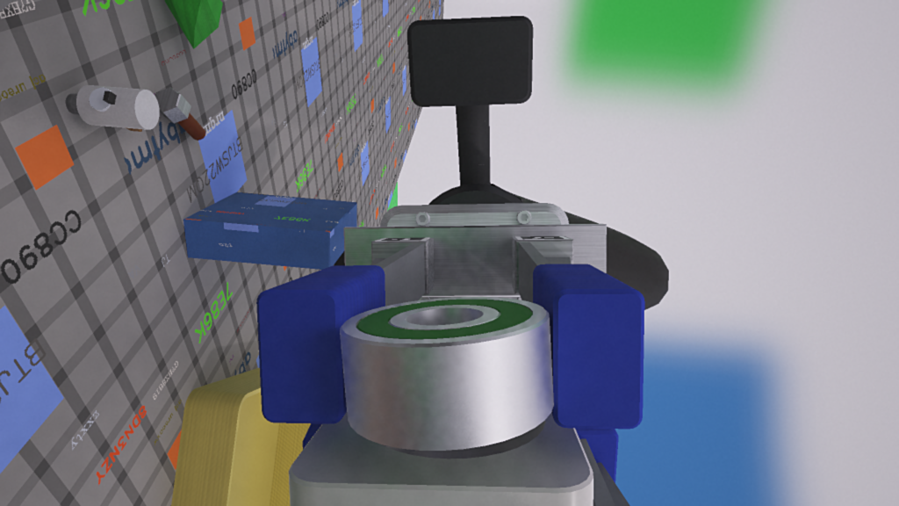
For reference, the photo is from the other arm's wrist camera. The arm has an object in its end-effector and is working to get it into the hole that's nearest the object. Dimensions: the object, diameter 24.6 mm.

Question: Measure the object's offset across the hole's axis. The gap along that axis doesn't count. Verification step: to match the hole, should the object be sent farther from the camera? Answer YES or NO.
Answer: YES

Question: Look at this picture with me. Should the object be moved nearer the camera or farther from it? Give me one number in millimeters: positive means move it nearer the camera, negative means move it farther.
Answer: -10.4 mm

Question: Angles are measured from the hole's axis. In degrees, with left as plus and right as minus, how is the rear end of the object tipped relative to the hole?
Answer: +3°

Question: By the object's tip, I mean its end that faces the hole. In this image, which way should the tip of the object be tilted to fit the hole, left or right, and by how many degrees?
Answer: Left, 3 degrees
